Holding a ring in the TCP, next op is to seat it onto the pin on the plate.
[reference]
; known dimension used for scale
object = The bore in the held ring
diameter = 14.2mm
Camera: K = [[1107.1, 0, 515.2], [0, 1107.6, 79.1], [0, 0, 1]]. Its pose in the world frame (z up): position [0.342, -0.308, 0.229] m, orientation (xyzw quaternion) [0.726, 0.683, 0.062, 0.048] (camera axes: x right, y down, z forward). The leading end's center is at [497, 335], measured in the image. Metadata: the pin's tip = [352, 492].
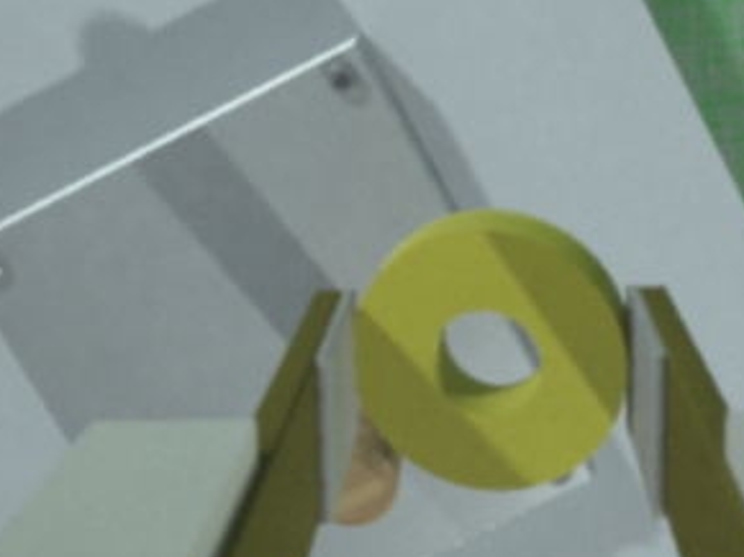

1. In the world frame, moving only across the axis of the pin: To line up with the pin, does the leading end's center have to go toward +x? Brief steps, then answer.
Move to the right ≈ -17.5 mm, along [0.20, 0.98, 0.00]
Move further from the camera ≈ 35.2 mm, along [0.98, -0.20, 0.00]
x: -17.5 × 0.2 + 35.2 × 0.98 = 31.0 mm
Answer: Yes
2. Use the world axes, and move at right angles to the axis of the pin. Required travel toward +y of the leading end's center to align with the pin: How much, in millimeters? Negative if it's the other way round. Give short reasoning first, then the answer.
Move to the right ≈ -17.5 mm, along [0.20, 0.98, 0.00]
Move further from the camera ≈ 35.2 mm, along [0.98, -0.20, 0.00]
y: -17.5 × 0.98 + 35.2 × -0.2 = -24.2 mm
Answer: -24.2
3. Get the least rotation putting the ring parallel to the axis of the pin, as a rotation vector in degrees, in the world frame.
[-10, -3, 0]
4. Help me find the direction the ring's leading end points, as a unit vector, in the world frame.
[-0.05, 0.18, -0.98]
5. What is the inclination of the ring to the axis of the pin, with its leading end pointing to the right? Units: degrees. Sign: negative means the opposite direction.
10
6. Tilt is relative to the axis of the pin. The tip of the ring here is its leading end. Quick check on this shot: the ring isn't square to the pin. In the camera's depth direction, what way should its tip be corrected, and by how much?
Away from the camera, 5°
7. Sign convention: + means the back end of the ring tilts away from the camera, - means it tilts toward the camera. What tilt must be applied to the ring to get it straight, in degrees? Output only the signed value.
-5
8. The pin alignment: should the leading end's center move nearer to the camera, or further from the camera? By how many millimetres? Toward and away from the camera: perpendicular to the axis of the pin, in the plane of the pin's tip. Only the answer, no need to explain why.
Further, 35.2 mm
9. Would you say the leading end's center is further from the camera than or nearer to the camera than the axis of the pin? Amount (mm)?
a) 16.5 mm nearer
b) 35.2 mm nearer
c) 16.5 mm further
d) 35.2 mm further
b
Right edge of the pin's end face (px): [383, 496]
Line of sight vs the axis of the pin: 30 degrees
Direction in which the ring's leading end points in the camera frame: [0.15, -0.21, 0.97]
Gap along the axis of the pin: 18.4 mm
